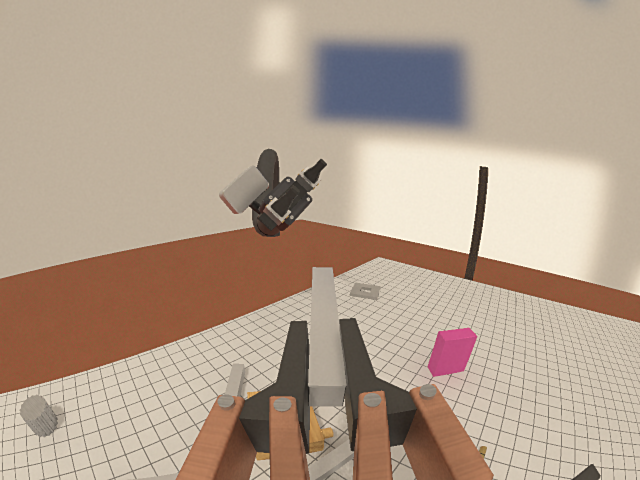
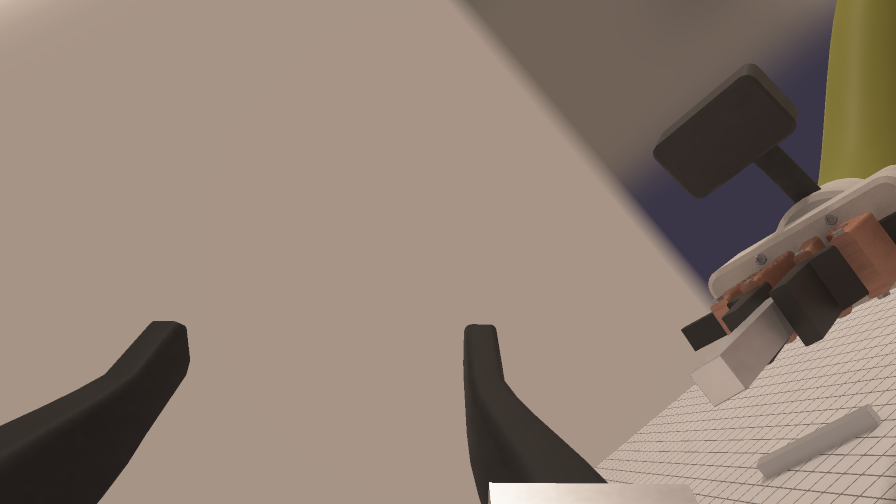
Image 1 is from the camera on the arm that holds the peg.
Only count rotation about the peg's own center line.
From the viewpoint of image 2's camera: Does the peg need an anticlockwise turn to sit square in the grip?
no
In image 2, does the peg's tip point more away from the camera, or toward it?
toward
